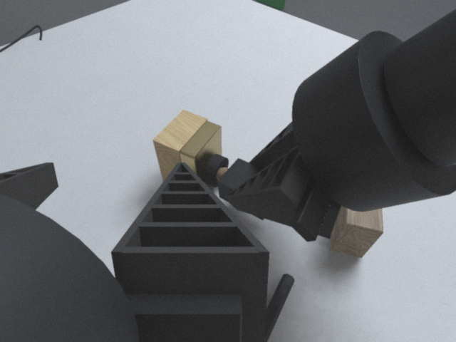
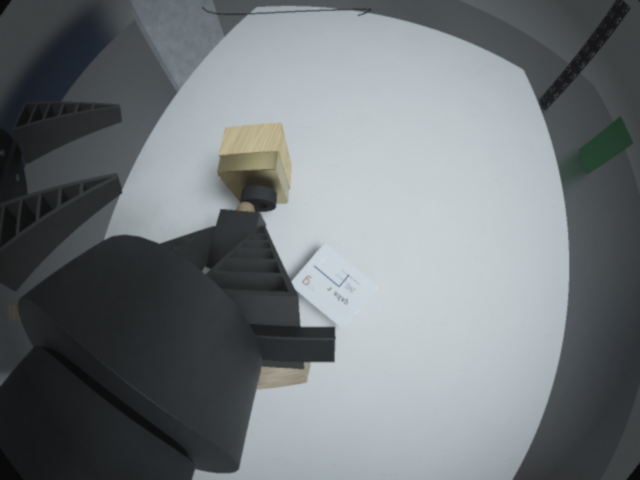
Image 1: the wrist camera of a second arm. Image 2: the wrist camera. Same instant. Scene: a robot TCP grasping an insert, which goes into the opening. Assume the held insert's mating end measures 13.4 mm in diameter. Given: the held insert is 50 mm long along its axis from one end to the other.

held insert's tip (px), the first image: (219, 173)
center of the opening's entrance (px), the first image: (221, 172)
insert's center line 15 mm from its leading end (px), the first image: (234, 180)
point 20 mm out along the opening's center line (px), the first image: (241, 181)
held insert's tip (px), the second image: (246, 205)
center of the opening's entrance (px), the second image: (258, 205)
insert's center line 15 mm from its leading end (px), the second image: (242, 224)
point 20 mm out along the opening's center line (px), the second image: (255, 231)
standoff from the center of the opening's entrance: 2.4 mm
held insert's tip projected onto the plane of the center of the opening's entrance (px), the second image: (247, 202)
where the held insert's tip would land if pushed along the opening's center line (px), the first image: (217, 172)
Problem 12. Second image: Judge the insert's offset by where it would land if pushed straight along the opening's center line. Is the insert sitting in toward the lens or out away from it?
in
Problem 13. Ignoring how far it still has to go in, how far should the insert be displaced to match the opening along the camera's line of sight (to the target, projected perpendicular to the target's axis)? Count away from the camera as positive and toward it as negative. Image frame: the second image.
+5.2 mm
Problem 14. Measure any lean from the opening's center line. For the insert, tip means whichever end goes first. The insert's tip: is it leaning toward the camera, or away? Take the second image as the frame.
away
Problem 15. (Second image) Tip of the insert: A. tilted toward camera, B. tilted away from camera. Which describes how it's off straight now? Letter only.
B
